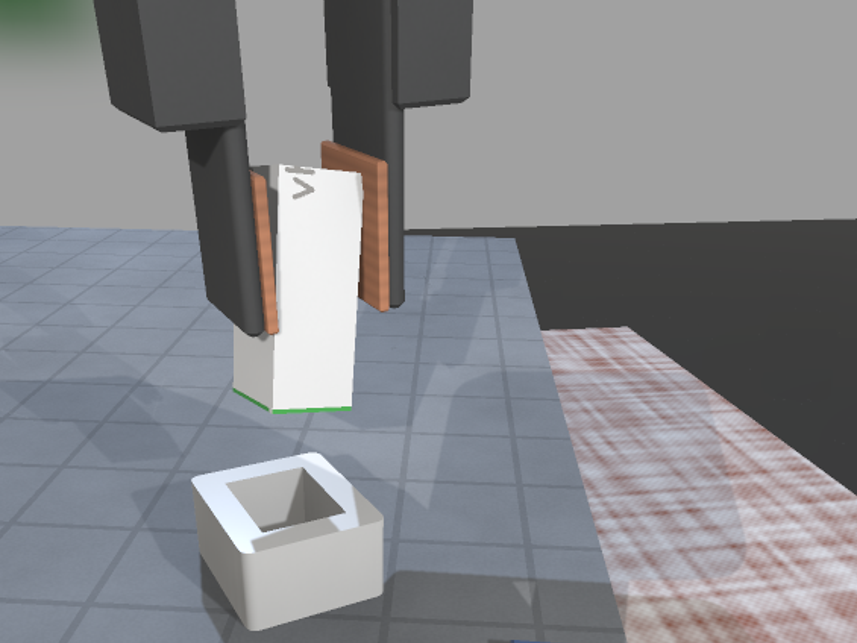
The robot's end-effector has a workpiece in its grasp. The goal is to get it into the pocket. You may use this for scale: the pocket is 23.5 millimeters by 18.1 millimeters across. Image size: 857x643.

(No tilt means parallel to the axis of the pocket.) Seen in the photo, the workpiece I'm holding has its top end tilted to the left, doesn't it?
No
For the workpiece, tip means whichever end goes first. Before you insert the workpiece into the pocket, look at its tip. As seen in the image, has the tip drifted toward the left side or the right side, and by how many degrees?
The left side, 5 degrees
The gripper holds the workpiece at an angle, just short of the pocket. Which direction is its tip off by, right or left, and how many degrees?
Left, 5 degrees
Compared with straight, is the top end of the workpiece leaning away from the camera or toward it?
Away
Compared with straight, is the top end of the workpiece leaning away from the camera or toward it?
Away
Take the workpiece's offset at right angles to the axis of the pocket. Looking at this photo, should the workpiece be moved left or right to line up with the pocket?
It should be moved left.
